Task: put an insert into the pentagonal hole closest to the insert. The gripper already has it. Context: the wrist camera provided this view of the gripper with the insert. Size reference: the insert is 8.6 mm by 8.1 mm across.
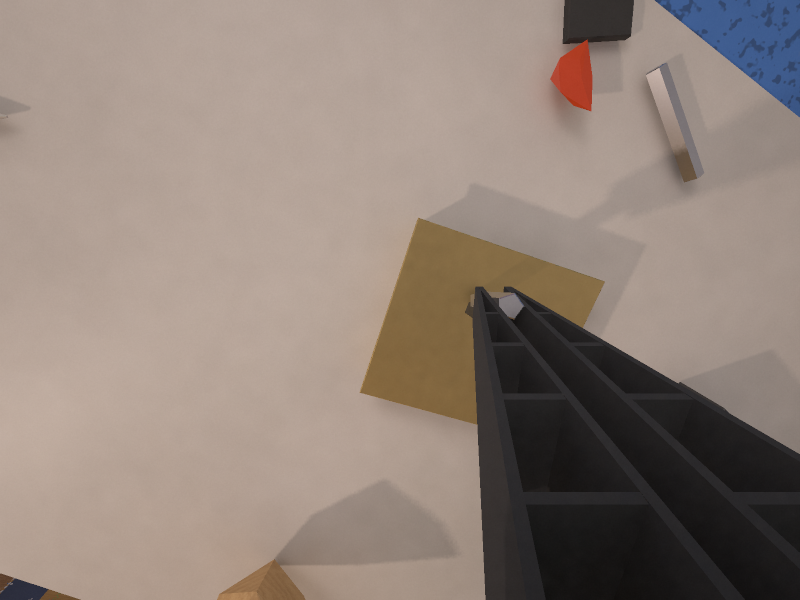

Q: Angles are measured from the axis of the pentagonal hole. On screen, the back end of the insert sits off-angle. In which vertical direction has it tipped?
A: Up
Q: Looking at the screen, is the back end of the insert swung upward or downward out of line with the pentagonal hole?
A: upward
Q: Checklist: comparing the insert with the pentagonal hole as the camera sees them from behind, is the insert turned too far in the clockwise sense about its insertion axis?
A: No
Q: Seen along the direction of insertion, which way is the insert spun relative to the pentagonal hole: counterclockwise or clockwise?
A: It's spun counterclockwise.
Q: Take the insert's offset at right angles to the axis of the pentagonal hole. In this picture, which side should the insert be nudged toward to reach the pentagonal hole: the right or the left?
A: It should be nudged toward the left.
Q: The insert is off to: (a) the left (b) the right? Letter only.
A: b
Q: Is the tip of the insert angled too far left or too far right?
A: Too far right
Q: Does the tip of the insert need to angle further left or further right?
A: Further left
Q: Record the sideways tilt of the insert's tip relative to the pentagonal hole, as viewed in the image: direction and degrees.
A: Right, 4°
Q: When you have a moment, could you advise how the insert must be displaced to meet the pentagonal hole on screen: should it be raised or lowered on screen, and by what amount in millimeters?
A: Lowered, 5.1 mm
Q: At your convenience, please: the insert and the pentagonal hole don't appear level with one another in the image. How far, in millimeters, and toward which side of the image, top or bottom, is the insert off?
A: Toward the top, 5.1 mm
